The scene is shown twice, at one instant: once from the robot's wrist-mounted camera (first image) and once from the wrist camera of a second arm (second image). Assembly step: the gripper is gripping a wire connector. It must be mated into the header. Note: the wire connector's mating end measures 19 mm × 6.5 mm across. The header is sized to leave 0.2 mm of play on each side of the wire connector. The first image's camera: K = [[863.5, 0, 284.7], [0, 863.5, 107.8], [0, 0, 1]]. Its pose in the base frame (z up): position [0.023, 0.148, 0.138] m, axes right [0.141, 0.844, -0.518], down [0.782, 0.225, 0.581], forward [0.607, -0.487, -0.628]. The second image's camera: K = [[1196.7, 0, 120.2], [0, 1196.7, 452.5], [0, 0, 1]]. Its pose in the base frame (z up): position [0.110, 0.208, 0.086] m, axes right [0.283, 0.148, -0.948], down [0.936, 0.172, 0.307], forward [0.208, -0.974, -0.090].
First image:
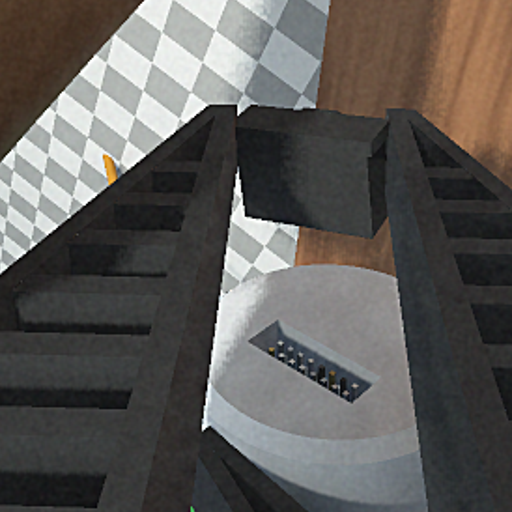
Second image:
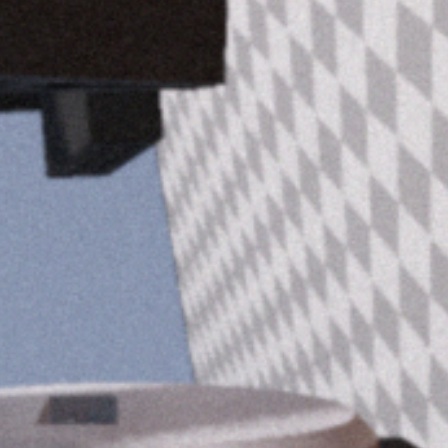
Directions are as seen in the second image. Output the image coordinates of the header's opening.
(80, 408)

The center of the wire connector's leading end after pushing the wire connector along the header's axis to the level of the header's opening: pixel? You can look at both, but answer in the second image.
(101, 406)

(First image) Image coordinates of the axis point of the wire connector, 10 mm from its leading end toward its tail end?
(310, 152)

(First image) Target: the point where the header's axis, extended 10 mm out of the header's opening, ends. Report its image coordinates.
(314, 301)

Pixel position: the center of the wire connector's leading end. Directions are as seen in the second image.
(100, 161)

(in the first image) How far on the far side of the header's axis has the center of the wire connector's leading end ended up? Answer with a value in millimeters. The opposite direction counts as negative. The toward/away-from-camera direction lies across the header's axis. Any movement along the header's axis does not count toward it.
+2.5

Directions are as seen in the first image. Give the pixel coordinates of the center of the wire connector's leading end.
(316, 216)

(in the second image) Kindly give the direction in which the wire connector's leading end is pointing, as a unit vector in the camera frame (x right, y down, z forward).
[0.08, 0.99, 0.09]

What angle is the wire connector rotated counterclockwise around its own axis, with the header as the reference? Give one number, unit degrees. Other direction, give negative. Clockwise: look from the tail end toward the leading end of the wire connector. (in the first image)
+15

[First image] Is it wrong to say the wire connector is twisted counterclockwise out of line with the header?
No

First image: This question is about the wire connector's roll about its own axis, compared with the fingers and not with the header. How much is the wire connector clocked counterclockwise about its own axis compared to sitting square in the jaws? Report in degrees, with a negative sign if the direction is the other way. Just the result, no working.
-25

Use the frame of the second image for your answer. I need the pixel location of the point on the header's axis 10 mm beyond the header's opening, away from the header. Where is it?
(79, 299)

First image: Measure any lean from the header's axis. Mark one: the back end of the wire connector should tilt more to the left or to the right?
right

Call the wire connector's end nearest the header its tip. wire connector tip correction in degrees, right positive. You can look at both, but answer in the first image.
-7

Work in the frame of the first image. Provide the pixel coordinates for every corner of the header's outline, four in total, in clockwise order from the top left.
(246, 341), (277, 319), (381, 377), (351, 403)

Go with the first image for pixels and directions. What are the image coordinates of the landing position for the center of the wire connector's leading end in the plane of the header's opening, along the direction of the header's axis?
(312, 347)

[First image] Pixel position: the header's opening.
(312, 358)
